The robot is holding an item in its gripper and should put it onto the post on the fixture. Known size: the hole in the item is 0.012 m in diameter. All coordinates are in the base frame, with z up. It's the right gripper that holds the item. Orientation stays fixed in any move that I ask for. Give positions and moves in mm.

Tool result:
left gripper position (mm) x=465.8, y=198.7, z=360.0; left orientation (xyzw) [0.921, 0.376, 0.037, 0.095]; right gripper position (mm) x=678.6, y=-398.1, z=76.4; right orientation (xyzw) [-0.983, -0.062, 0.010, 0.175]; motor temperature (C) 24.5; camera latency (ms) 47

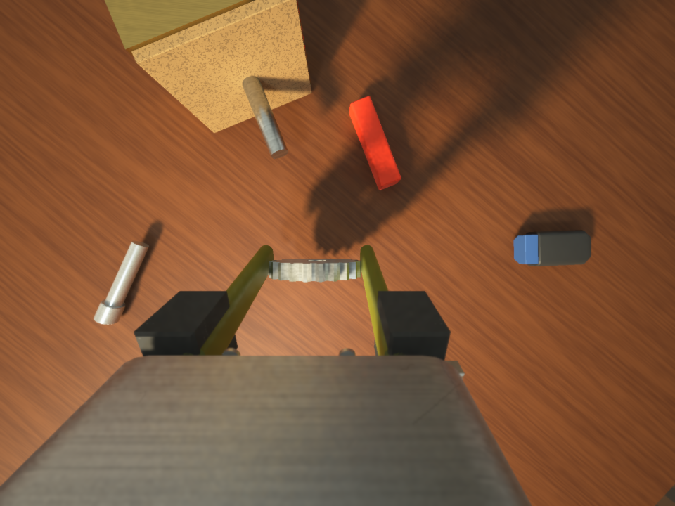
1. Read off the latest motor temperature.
24.5 C
